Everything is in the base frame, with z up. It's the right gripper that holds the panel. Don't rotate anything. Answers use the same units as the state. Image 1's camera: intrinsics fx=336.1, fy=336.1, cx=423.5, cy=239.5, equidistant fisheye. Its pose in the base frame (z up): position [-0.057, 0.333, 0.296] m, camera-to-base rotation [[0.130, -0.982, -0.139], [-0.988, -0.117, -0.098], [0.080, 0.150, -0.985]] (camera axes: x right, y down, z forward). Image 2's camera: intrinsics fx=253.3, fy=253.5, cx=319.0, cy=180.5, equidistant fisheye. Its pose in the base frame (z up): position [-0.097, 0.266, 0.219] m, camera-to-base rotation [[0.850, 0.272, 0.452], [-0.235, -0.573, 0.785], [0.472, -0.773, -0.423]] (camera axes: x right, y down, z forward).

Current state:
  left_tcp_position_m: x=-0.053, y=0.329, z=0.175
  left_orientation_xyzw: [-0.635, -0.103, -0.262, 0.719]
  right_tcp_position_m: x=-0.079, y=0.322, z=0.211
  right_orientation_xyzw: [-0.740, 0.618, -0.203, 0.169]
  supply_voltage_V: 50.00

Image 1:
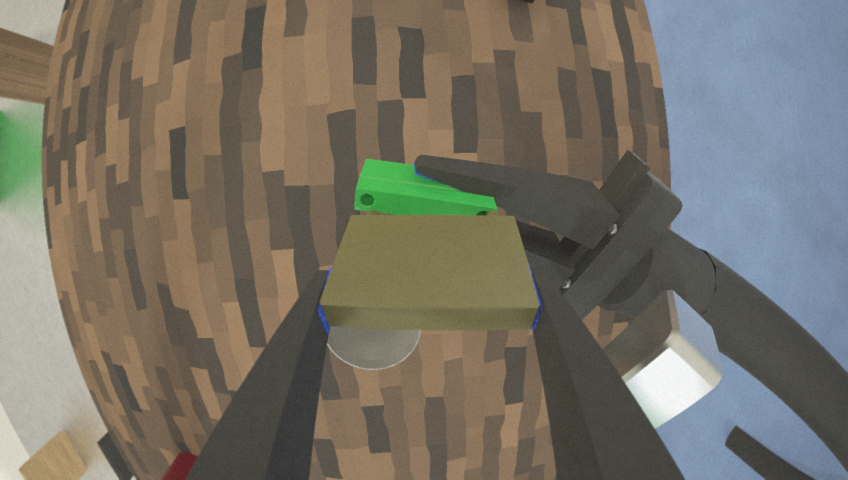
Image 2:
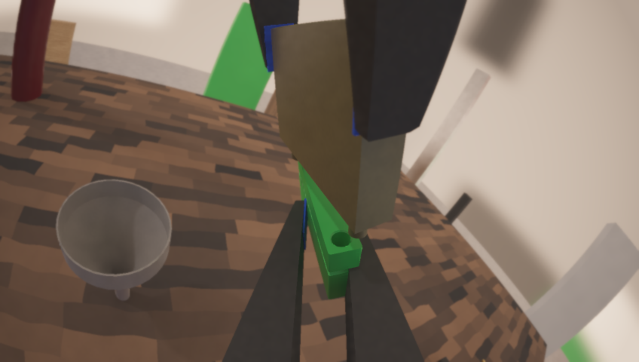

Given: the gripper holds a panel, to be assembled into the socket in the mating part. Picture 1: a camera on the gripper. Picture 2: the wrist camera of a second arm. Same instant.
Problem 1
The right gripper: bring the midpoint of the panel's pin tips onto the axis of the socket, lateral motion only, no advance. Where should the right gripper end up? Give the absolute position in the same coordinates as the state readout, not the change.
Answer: x=-0.078, y=0.324, z=0.211
